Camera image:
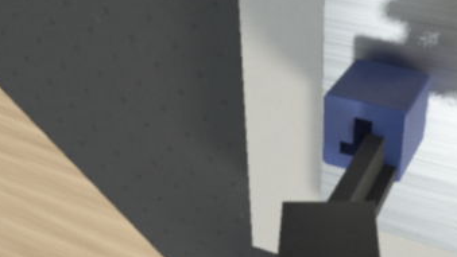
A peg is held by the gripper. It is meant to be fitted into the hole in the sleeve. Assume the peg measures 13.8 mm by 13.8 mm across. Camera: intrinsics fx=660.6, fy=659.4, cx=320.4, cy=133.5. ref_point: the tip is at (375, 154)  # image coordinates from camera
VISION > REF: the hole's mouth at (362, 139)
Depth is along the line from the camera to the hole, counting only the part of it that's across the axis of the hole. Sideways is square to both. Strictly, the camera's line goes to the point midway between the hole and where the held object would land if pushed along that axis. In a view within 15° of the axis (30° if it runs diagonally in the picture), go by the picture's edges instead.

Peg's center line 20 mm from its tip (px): (353, 193)
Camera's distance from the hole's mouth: 19.7 cm
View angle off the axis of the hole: 38°
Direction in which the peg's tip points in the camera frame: [0.36, -0.51, 0.78]

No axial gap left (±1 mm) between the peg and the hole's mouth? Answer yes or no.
Yes
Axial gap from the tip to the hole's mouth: 0.4 mm
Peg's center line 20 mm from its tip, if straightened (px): (351, 192)
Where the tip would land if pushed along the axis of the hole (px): (375, 153)

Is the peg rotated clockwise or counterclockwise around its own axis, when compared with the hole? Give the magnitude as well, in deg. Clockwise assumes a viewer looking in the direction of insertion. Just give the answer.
Counterclockwise, 2°

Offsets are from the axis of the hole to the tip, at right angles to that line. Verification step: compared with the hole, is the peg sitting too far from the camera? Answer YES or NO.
YES
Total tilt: 2°
